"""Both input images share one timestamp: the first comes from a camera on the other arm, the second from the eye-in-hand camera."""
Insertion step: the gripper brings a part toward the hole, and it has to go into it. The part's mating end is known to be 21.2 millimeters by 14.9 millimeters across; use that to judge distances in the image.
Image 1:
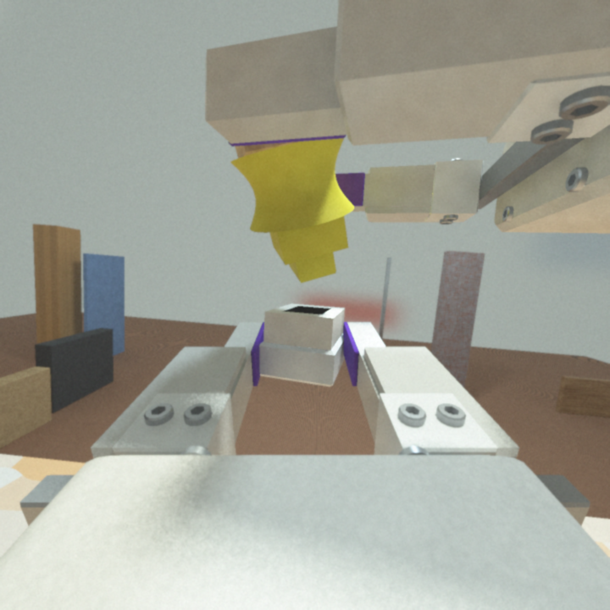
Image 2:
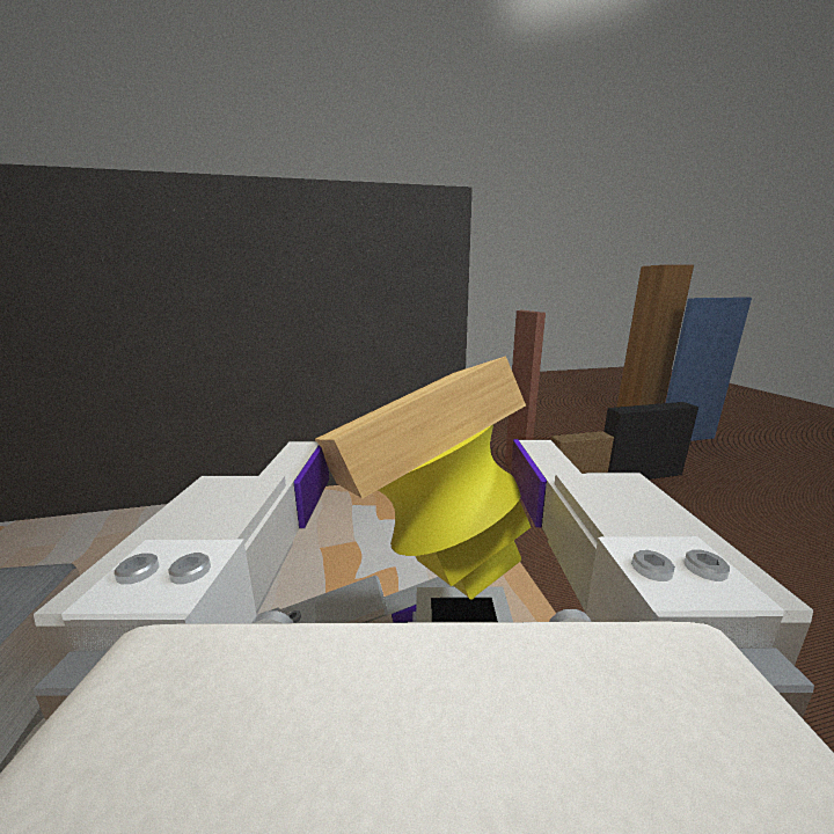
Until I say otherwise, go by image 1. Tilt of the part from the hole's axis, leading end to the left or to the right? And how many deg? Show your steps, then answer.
Leading end at [311, 270]
30 mm back along its center line: [296, 196]
If it were straight, that would be at [315, 196]
The difference has a component of 18.5 px to the left
At about 2.56 px/mm, that's 18.5 / 2.56 = 7.2 mm
Its tail end leans asin(7.2 / 30) = 14° that way, so its leading end points to the right
Answer: Right, 14°
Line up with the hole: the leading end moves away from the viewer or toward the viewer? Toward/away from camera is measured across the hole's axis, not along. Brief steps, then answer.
Image 1: leading end at [311, 270], hole at [309, 309]
Image 2: leading end at [484, 572], hole at [463, 614]
Let g be the gap along the axis, d the offset away from image 1's camera, and s the offset to the right in image 1
s ≈ 0.2 mm
In image 1 it looks 16.4 mm out along the axis: 0.99 g + 0.13 d = 16.4
In image 2 it looks 6.0 mm across the axis (right is positive): 0.93 d + 0.37 s = 6.0
Solving: g = 15.7 mm, d = 6.4 mm
Answer: Toward
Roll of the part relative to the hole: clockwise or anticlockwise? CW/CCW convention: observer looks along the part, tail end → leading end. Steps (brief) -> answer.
Across its leading end, its midline runs from [295, 275] to [327, 266]
Matched to the hole, that would run from [295, 272] to [328, 269]
So it's rolled about 28° anticlockwise
Answer: Anticlockwise
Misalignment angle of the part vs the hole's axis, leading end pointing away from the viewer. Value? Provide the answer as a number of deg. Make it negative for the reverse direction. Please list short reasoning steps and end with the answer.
If it were straight, the part would be seen about 91° from end-on
It's seen about 70° from end-on
Its tail end leans 91 - 70 = 21° toward the viewer, so its leading end points away from the viewer
Answer: 21
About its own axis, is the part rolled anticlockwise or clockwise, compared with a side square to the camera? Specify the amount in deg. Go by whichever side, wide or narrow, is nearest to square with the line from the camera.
Anticlockwise, 11°
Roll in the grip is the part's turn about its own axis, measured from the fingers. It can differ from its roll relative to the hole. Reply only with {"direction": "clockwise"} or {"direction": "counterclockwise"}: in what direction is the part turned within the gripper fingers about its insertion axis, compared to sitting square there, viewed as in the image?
{"direction": "counterclockwise"}
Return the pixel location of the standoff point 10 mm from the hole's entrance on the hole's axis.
[310, 285]
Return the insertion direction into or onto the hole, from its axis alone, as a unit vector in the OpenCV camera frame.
[-0.05, 0.99, 0.11]
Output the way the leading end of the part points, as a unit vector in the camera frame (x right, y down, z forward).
[0.20, 0.87, 0.44]
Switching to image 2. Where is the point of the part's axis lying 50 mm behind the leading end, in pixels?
[421, 432]
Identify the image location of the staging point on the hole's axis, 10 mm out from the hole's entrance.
[464, 589]
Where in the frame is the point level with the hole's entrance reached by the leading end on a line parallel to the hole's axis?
[482, 611]
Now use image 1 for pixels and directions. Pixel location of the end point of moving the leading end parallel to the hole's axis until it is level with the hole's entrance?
[309, 307]
